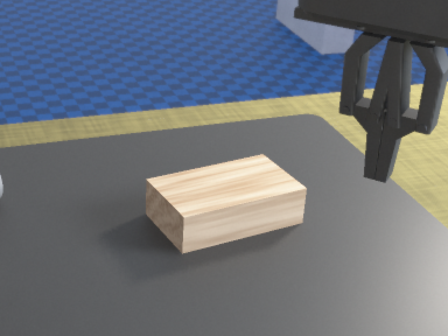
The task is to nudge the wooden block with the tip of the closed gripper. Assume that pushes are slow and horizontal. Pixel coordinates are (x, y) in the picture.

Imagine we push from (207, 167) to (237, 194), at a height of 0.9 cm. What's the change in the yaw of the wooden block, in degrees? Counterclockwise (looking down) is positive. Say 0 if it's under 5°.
-21
